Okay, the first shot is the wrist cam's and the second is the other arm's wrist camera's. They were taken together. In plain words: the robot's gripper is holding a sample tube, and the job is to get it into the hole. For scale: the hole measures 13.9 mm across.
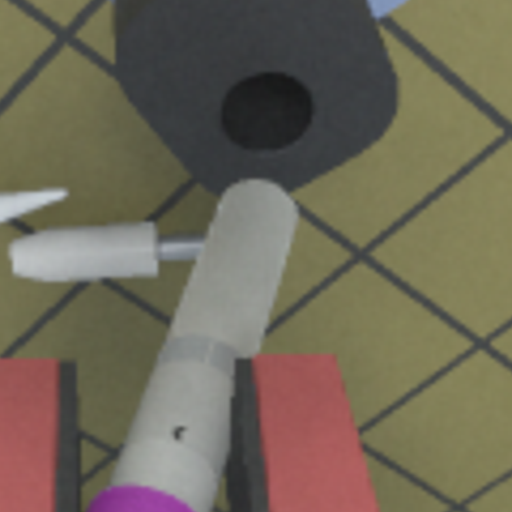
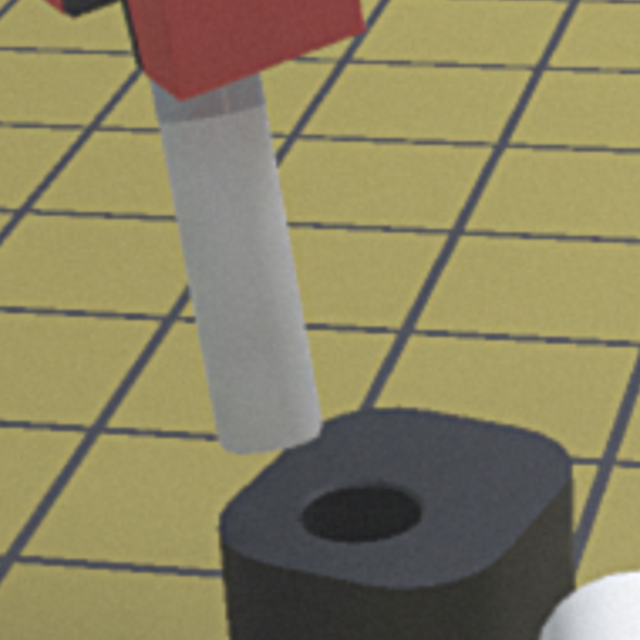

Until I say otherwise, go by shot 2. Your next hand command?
Tilt the sample tube's rear end 6° to the right and 16° nearer to the camera, pivoting on its tip. Shift the sample tube 9.4 mm to the right and 2.4 mm further from the camera. Then guide it straight in.
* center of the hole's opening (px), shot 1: [267, 115]
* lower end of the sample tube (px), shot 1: [259, 209]
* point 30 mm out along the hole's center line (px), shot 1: [292, 236]
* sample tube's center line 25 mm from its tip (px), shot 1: [223, 313]
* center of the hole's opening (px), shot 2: [360, 510]
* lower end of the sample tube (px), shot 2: [272, 441]
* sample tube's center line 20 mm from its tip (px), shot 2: [239, 265]
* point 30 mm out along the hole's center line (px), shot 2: [345, 270]
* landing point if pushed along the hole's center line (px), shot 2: [279, 527]
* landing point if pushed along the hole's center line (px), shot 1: [252, 168]
